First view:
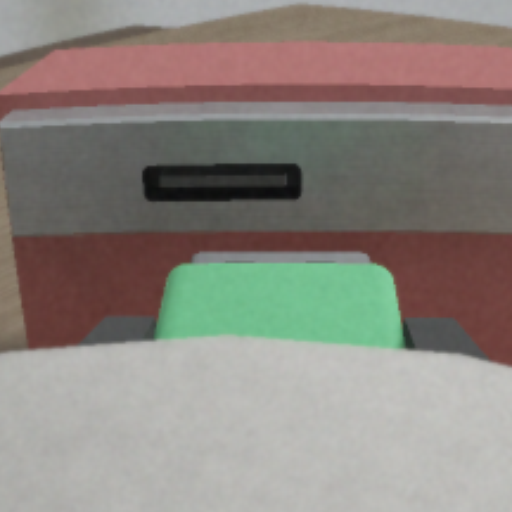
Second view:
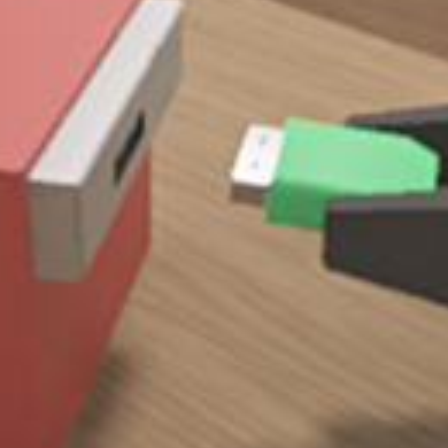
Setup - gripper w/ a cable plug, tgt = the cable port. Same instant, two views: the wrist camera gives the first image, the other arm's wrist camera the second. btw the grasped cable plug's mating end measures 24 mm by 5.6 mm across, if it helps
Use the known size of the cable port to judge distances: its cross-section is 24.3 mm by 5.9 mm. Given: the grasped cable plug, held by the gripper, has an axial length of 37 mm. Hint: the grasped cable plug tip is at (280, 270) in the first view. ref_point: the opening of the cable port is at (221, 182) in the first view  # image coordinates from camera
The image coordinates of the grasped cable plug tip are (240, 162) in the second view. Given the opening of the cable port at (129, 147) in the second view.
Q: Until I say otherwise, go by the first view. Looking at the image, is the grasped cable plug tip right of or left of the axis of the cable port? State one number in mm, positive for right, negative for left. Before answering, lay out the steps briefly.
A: Tip at (280, 270), cable port at (221, 182)
Gap along the axis ≈ 19.7 mm
Pushed straight in, it lands at (283, 218)
Its miss has a component of 65.9 px right
Scale that way ≈ 6.55 px/mm
Offset = 65.9 / 6.55 = 10.1 mm
Answer: 10.1

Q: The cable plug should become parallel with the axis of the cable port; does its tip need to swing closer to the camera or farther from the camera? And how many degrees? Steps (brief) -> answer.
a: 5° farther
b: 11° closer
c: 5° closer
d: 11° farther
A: If it were straight, the cable plug would be seen about 24° from end-on
It's seen about 29° from end-on
Its rear end leans 29 - 24 = 5° farther from the camera, so its tip points closer to the camera
Answer: a

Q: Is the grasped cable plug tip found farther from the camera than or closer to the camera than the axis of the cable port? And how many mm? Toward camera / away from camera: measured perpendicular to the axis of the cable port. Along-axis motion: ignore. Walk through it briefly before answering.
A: The first view: tip at (280, 270), cable port at (221, 182)
The second view: tip at (240, 162), cable port at (129, 147)
Let g be the gap along the axis, d the offset away from the first view's camera, and s the offset to the right in the first view
s ≈ 10.1 mm
In the first view it looks 9.5 mm out along the axis: 0.32 g + 0.94 d - 0.1 s = 9.5
In the second view it looks 21.6 mm out along the axis: 0.98 g + 0.07 d + 0.21 s = 21.6
Solving: g = 19.6 mm, d = 4.5 mm
Answer: farther, 4.5 mm
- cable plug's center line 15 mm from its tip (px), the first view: (279, 330)
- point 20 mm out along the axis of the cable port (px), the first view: (209, 230)
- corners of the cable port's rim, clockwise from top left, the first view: (141, 165), (301, 163), (301, 200), (144, 202)
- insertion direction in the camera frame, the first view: [0.01, -0.51, 0.86]
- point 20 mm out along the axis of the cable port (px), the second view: (234, 157)
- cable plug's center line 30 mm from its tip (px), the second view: (394, 189)
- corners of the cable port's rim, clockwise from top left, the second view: (143, 106), (144, 133), (114, 191), (113, 162)
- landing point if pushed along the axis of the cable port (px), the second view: (141, 153)
